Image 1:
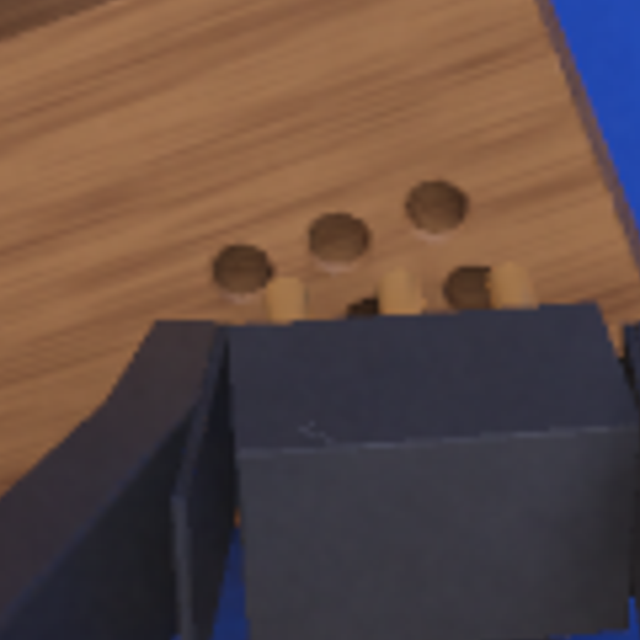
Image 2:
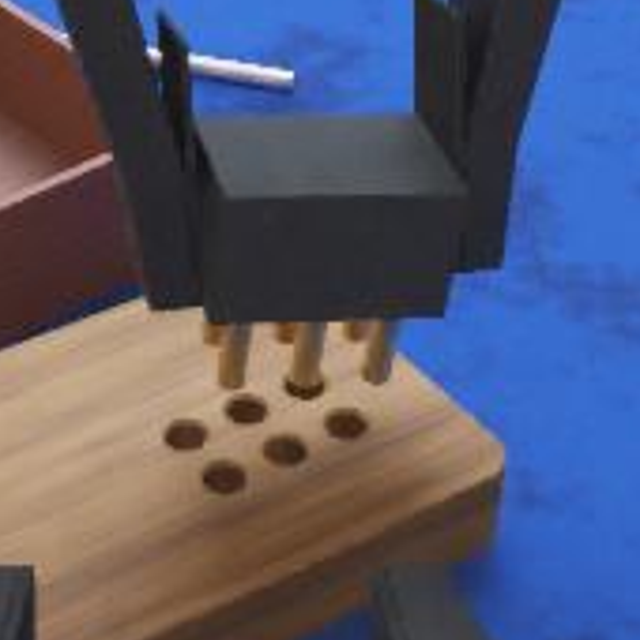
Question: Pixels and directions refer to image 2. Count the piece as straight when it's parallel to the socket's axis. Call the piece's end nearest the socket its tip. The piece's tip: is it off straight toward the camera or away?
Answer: Toward, by 4°.
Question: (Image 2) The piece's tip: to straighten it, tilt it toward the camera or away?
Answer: Away, by 4°.
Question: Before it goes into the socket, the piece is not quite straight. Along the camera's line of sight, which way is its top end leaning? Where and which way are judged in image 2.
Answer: Away from the camera
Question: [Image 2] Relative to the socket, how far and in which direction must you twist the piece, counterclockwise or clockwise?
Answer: Twist it 21° counterclockwise.
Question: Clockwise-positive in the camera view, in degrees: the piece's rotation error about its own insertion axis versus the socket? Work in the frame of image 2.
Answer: 21°
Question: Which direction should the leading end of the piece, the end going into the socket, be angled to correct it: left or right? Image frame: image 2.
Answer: right
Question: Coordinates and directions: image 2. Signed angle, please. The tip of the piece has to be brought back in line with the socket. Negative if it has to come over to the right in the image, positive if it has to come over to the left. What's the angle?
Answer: -6°
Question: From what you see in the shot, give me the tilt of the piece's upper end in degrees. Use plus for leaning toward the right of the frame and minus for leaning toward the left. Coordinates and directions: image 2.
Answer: 6°
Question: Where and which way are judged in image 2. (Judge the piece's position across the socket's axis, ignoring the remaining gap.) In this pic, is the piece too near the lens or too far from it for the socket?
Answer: Too far
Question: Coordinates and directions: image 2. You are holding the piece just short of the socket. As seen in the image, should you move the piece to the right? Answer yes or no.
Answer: No
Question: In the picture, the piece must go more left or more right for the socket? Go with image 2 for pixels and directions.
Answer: More left
